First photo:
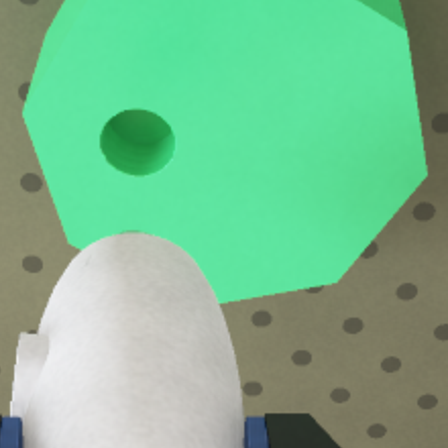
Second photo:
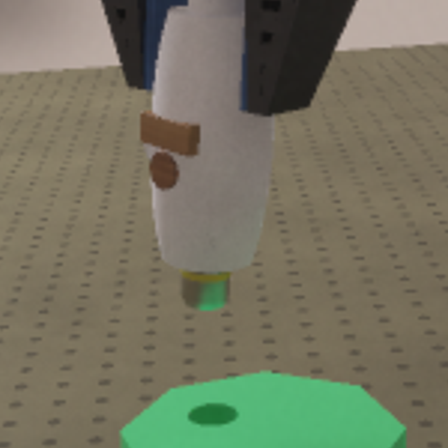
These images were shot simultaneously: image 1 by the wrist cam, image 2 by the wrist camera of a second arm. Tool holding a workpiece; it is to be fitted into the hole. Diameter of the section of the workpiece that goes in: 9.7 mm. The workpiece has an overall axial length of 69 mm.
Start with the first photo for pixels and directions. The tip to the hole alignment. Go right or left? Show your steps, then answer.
Tip at (133, 257), hole at (137, 143)
Gap along the axis ≈ 25.7 mm
Pushed straight in, it lands at (146, 156)
Its miss has a component of 10.0 px right
Scale that way ≈ 7.06 px/mm
Offset = 10.0 / 7.06 = 1.4 mm
Answer: Left
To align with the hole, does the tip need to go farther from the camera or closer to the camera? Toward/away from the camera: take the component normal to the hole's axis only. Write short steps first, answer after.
The first photo: tip at (133, 257), hole at (137, 143)
The second photo: tip at (204, 303), hole at (213, 414)
Let g be the gap along the axis, d the offset away from the first photo's camera, and s the offset to the right in the first photo
s ≈ 1.4 mm
In the first photo it looks 14.1 mm out along the axis: 0.48 g + 0.87 d - 0.01 s = 14.1
In the second photo it looks 22.1 mm out along the axis: 0.9 g - 0.28 d - 0.33 s = 22.1
Solving: g = 25.7 mm, d = 2.0 mm
Answer: Closer
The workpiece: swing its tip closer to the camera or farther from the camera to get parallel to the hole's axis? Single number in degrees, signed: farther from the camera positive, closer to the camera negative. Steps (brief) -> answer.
Tip at (133, 257)
30 mm back along its center line: (133, 400)
If it were straight, that would be at (113, 413)
The difference has a component of 14.5 px closer to the camera
At about 7.08 px/mm, that's 14.5 / 7.08 = 2.0 mm
Its tail end leans asin(2.0 / 30) = 4° that way, so its tip points farther from the camera
Answer: -4
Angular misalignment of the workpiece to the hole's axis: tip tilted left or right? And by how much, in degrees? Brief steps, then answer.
Tip at (133, 257)
30 mm back along its center line: (133, 400)
If it were straight, that would be at (113, 413)
The difference has a component of 18.1 px right
At about 9.38 px/mm, that's 18.1 / 9.38 = 1.9 mm
Its tail end leans asin(1.9 / 30) = 4° that way, so its tip points left
Answer: Left, 4°
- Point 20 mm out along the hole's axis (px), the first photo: (127, 219)
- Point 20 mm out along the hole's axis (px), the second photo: (208, 325)
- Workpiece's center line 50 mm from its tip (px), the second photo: (216, 42)
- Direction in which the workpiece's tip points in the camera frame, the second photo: [-0.02, 0.90, 0.44]
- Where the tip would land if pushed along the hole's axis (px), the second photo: (211, 419)
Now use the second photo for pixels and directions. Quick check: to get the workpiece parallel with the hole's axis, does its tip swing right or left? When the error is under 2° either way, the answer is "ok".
Right
